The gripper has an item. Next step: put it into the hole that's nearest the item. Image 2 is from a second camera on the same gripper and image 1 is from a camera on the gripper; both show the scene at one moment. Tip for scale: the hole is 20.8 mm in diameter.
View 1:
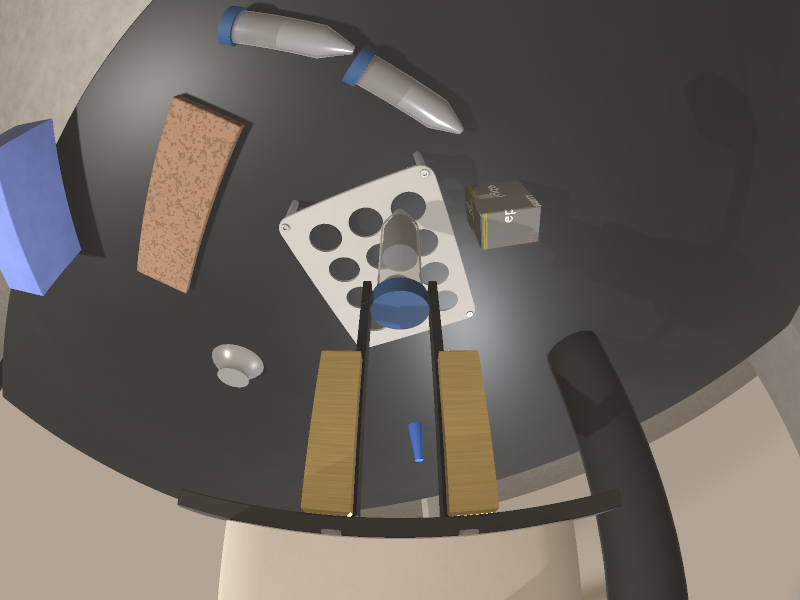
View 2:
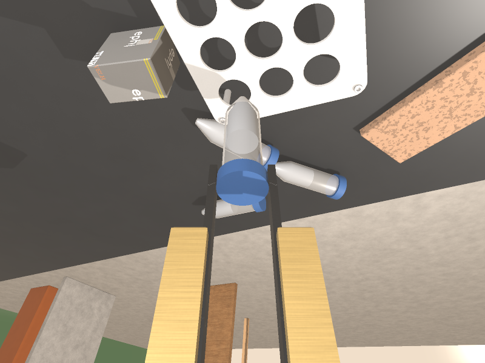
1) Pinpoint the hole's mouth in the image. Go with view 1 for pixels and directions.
(408, 207)

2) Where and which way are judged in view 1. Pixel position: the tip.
(400, 212)

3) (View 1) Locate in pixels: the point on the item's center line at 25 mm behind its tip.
(400, 238)

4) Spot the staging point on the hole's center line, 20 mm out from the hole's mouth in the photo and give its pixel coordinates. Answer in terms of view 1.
(411, 224)

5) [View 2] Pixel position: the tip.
(242, 99)

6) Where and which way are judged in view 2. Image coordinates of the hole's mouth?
(234, 94)

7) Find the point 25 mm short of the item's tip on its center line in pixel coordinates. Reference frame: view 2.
(242, 123)

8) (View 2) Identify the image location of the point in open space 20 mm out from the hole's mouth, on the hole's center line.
(231, 114)

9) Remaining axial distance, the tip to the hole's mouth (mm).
5 mm

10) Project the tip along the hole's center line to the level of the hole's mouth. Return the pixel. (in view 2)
(243, 94)

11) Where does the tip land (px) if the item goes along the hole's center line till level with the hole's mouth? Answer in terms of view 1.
(399, 208)

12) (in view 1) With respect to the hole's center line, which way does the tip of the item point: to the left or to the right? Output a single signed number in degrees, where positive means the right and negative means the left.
5

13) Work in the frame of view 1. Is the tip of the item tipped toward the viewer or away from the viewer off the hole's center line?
Toward

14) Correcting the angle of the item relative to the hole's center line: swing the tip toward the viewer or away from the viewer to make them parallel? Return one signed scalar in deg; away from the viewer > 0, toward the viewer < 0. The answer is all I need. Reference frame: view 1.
4

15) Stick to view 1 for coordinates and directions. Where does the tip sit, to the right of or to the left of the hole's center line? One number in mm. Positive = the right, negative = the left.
-5

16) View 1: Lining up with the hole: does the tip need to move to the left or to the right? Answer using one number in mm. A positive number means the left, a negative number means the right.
-5

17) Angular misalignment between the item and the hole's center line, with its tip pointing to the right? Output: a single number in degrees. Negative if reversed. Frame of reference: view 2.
-4

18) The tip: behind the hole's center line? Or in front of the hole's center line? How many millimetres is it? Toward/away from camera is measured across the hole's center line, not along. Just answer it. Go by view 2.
1 mm in front

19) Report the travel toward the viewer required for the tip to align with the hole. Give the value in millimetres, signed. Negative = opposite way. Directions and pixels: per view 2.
-1
